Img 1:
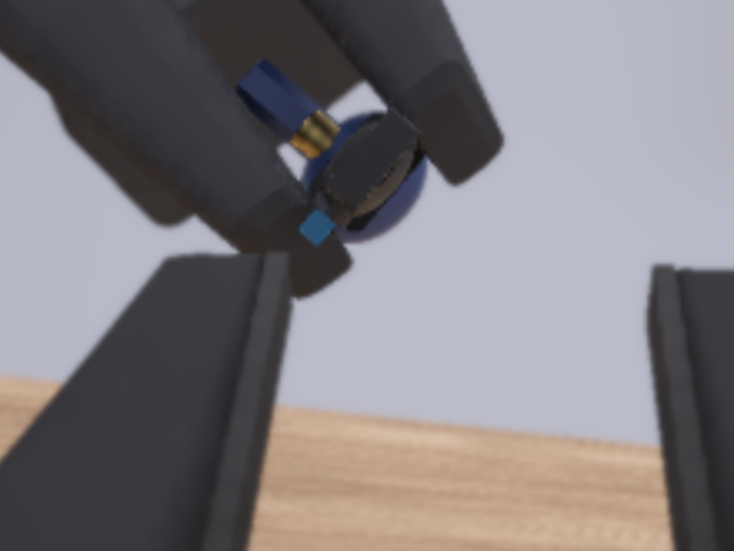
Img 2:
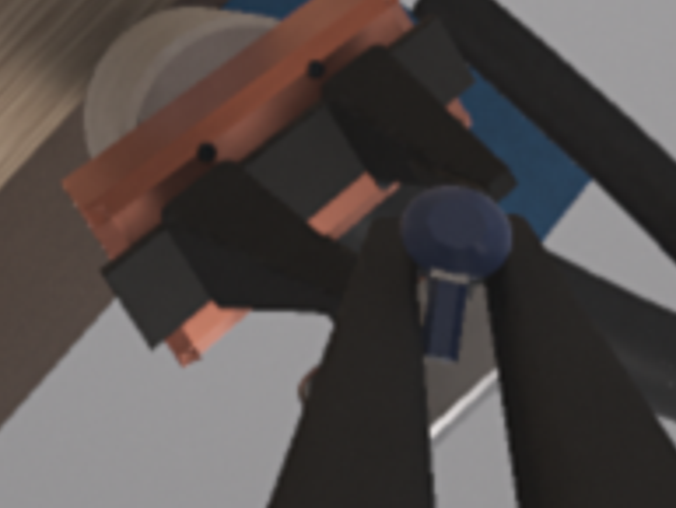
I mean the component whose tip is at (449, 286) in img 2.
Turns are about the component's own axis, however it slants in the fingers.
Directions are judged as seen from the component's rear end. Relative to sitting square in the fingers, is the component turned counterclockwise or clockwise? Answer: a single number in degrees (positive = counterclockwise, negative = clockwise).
-12
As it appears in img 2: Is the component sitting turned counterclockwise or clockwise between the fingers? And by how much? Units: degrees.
12° clockwise
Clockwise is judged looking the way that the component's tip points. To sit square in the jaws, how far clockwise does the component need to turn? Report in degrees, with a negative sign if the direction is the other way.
-12
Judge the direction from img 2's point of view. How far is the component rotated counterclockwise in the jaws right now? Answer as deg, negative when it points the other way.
-12
